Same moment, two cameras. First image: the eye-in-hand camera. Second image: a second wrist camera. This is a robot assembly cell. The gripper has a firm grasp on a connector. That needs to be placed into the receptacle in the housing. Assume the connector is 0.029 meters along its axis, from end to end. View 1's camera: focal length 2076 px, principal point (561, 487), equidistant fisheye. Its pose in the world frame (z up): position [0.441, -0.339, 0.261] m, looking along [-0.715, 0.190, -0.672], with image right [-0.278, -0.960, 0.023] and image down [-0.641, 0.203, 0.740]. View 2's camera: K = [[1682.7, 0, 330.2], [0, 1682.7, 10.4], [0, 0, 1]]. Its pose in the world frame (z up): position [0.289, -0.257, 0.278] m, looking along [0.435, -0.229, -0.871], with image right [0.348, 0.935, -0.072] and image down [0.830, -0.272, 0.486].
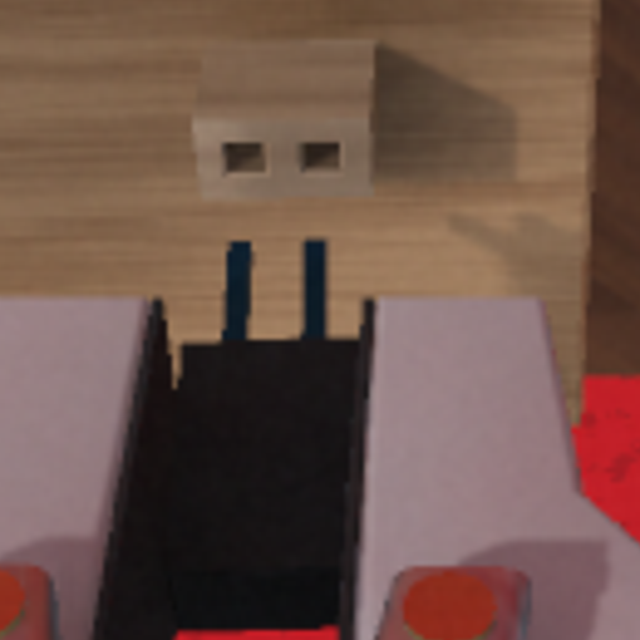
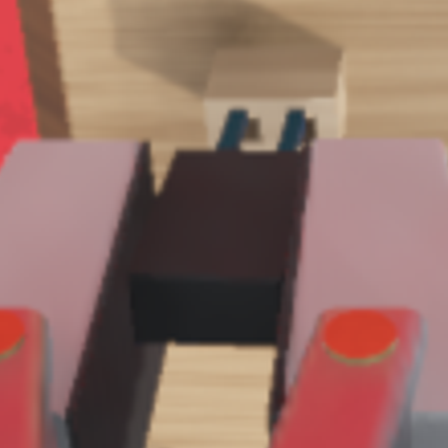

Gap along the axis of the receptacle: 4 mm
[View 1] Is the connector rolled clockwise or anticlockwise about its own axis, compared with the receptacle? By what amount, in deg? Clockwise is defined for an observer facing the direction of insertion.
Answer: 0 degrees
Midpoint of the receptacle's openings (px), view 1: (283, 159)
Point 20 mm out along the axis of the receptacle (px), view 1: (259, 368)
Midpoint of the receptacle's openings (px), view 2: (272, 130)
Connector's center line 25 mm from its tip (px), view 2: (216, 280)
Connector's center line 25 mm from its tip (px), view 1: (268, 547)
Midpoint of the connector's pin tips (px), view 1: (278, 247)
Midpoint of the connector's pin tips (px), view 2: (268, 115)
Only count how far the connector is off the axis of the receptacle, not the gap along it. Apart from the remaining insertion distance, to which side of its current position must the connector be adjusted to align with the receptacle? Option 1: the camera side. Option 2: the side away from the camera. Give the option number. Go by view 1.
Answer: 1
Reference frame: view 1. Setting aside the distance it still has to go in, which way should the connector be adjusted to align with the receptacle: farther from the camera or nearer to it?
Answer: Nearer
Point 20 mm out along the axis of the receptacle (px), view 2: (246, 268)
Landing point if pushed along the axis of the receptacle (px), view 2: (272, 90)
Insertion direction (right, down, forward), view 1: [-0.02, -0.74, 0.67]
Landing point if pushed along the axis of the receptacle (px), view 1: (282, 208)
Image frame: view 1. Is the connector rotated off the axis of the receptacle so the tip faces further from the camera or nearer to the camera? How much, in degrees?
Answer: Nearer, 3 degrees
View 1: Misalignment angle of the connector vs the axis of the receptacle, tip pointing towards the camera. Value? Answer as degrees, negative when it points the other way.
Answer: 3
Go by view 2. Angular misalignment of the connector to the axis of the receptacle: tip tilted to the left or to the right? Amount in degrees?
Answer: Right, 3 degrees
